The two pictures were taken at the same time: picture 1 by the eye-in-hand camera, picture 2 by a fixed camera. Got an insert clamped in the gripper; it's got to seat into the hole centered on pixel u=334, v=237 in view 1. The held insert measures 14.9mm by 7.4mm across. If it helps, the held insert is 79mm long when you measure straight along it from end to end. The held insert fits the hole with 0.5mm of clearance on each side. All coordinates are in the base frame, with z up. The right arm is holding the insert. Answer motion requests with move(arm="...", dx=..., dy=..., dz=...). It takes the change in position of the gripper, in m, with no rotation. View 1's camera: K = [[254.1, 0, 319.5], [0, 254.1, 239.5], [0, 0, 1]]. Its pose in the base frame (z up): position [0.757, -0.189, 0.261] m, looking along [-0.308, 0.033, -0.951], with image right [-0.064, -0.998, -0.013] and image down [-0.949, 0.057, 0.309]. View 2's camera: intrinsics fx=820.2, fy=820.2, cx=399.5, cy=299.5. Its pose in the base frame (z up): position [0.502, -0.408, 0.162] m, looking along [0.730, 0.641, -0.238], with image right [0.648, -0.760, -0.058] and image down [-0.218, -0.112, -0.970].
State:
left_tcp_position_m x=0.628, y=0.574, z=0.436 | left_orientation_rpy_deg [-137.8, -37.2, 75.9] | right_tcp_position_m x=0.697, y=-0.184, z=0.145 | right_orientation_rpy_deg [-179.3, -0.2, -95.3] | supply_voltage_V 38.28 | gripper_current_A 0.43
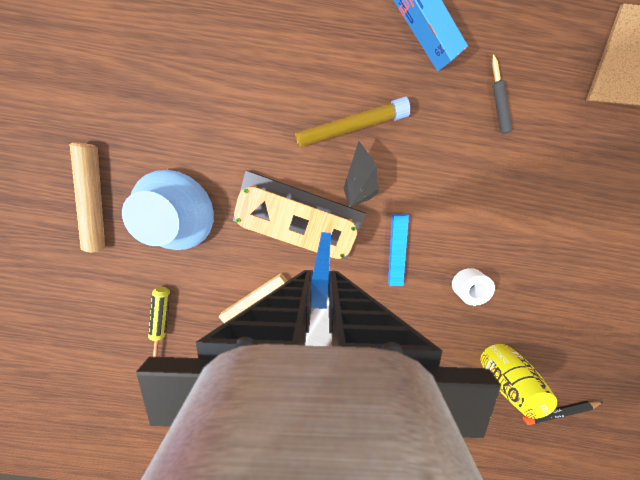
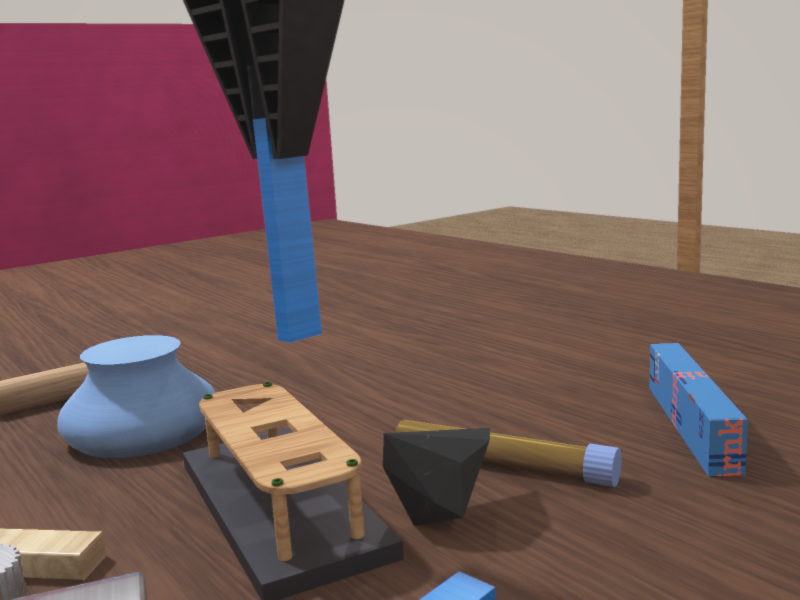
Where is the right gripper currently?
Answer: x=0.697, y=-0.184, z=0.145
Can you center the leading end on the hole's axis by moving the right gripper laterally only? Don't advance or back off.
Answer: move(arm="right", dx=-0.011, dy=-0.008, dz=0.000)
